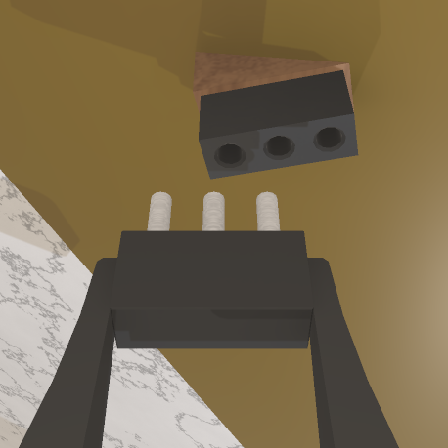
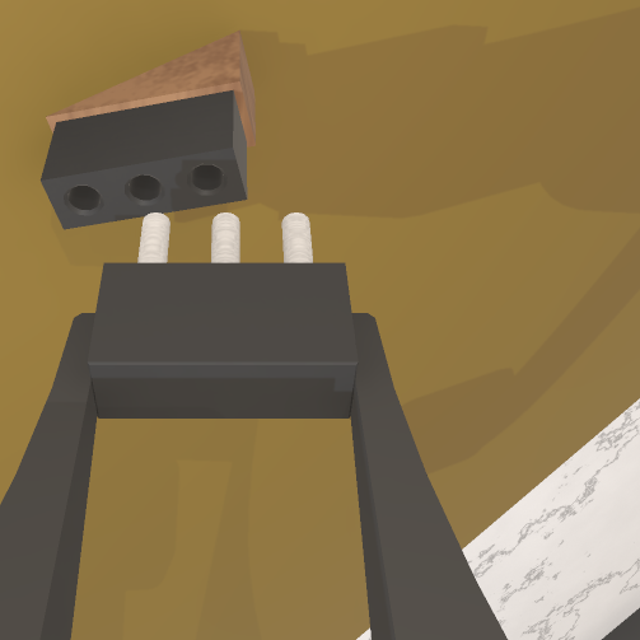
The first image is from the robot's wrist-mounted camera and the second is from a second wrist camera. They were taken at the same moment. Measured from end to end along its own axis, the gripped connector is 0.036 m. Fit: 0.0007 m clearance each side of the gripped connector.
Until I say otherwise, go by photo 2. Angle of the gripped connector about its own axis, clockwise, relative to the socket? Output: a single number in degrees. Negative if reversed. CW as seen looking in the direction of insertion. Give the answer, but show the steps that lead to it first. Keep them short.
Across its leading end, its midline runs from (144, 222) to (308, 222)
Matched to the socket, that would run from (147, 235) to (307, 209)
So it's rolled about 12° clockwise
Answer: +12
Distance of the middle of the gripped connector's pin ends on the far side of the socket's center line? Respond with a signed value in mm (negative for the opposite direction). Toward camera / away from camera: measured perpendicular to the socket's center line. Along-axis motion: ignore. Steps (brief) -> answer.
Photo 2: leading end at (226, 222), socket at (144, 190)
Photo 1: leading end at (214, 199), socket at (279, 147)
Let g be the gap along the axis, d the offset away from photo 2's camera, and s the offset to the right in photo 2
s ≈ 15.0 mm
In photo 2 it looks 3.7 mm out along the axis: 0.65 g + 0.76 d - 0.05 s = 3.7
In photo 1 it looks 10.2 mm out along the axis: 0.63 g - 0.76 d - 0.18 s = 10.2
Solving: g = 13.6 mm, d = -5.7 mm
Answer: -5.7
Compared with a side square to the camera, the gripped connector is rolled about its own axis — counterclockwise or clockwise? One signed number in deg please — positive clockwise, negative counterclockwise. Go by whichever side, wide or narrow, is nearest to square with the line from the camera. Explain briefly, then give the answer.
Across its leading end, its midline runs from (144, 222) to (308, 222)
Square to the camera, that would run from (143, 221) to (308, 224)
So it's rolled about 1° counterclockwise
Answer: -1
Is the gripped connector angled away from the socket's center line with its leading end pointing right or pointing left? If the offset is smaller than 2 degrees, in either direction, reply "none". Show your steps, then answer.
Leading end at (226, 222)
30 mm back along its center line: (223, 359)
If it were straight, that would be at (223, 359)
The difference has a component of 0.0 px left
At about 6.82 px/mm, that's 0.0 / 6.82 = 0.0 mm
Its tail end leans asin(0.0 / 30) = 0° that way
Answer: none
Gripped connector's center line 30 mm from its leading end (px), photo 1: (212, 304)
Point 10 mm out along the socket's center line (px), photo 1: (281, 175)
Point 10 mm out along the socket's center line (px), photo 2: (140, 226)
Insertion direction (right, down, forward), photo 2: [0.00, -0.67, 0.74]
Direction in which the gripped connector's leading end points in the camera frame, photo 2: [0.00, -0.67, 0.74]
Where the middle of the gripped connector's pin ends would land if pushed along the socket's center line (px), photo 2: (226, 172)
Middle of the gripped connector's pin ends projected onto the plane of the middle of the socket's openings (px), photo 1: (214, 161)
